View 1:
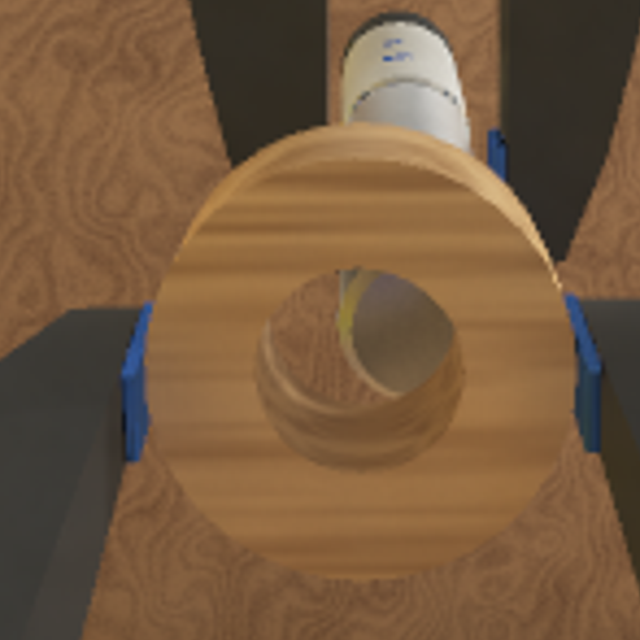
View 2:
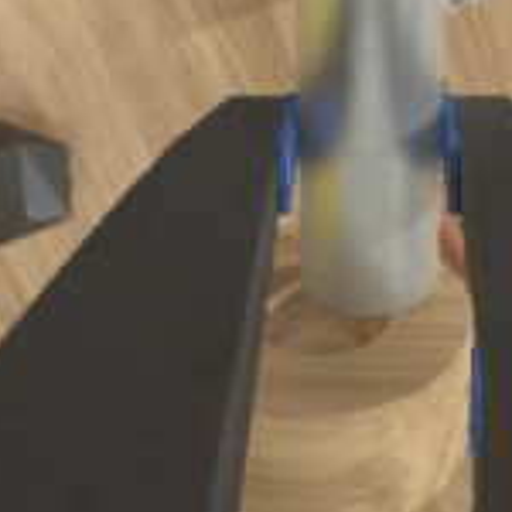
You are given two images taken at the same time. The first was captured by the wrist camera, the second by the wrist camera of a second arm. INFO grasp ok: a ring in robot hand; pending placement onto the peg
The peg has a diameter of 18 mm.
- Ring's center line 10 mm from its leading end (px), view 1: (360,348)
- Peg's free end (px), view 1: (424,330)
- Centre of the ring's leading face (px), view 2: (319,306)
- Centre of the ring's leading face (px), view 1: (362,312)
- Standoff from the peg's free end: 2 mm
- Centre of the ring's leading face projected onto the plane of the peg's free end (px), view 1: (362,302)
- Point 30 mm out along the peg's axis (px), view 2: (369,454)
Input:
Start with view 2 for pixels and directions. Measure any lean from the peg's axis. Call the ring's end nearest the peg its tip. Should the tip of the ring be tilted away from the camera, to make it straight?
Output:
No
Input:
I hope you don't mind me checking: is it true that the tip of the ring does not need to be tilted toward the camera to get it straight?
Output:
No
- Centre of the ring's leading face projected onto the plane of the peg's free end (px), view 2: (319,291)
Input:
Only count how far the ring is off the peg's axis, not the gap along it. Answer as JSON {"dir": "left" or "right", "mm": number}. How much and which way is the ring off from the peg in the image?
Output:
{"dir": "left", "mm": 6}
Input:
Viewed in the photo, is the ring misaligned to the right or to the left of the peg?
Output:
Left
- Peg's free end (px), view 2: (369,274)
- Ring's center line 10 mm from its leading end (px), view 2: (318,374)
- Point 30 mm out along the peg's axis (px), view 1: (440,495)
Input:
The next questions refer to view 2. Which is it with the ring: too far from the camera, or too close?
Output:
Too close to the camera, 3 mm.
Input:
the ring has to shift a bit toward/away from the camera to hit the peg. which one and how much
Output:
away, 3 mm
